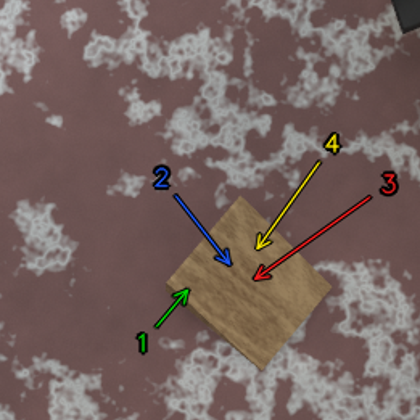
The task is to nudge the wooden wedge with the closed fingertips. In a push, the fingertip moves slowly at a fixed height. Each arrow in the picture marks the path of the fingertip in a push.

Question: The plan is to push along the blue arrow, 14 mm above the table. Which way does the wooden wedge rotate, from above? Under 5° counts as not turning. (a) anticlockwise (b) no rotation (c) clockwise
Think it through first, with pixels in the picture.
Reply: The push goes from (175, 195) to (229, 263).
In the picture, it goes mostly down.
The center of mass is at (237, 275).
The push's line passes through the center of mass.
Pushing down, through the center of mass, slides it with almost no turn.
Answer: b
